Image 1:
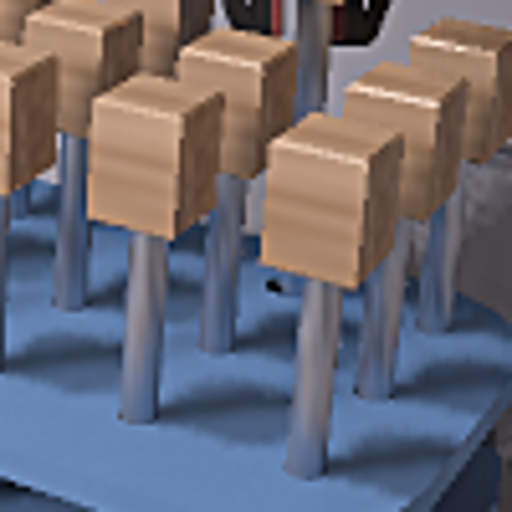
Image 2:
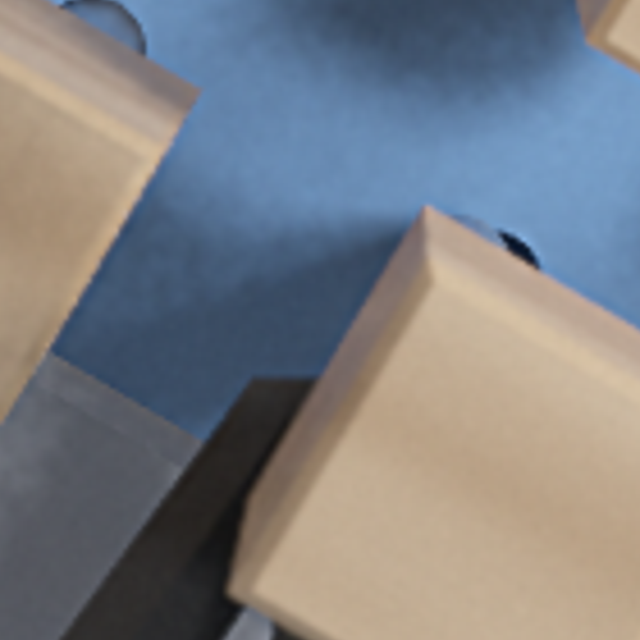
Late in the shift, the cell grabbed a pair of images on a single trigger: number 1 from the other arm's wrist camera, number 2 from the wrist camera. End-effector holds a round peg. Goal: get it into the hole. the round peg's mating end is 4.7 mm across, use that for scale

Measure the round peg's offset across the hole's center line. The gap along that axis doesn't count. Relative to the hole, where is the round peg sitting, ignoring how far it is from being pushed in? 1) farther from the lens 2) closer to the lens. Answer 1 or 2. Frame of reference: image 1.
2
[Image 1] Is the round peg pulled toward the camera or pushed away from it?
pulled
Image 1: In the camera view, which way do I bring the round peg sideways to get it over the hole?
To the left
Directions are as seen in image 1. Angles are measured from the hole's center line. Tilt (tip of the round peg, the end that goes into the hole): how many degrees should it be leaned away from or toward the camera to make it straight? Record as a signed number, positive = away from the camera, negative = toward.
-4°
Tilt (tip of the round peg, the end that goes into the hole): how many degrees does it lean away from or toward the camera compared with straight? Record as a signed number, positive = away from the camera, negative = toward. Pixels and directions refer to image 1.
4°
